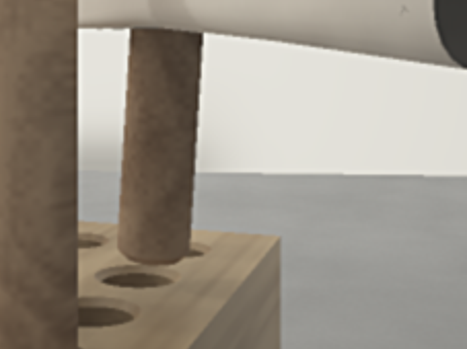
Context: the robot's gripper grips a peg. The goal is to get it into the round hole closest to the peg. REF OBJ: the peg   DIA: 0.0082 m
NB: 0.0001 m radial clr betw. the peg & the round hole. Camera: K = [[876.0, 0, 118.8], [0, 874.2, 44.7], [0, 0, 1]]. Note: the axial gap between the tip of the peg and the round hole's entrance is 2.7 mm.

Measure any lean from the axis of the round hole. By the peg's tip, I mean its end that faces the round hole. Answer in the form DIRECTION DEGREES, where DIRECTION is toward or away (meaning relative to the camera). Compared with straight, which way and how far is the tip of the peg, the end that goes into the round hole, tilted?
away 3
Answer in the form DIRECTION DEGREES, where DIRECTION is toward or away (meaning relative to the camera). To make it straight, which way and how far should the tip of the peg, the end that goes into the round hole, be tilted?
toward 3
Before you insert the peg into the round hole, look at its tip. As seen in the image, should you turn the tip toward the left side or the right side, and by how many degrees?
The right side, 3 degrees
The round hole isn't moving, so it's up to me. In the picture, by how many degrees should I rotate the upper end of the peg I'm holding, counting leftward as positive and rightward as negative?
3°
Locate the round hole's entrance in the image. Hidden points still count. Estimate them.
(137, 275)
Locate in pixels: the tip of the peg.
(152, 257)
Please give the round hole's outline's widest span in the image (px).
73
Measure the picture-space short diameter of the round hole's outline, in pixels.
19
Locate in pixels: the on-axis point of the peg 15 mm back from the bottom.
(161, 124)
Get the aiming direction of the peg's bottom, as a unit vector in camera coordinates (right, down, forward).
[-0.06, 1.00, 0.06]
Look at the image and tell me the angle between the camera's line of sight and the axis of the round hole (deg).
75
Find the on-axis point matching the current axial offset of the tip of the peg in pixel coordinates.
(137, 252)
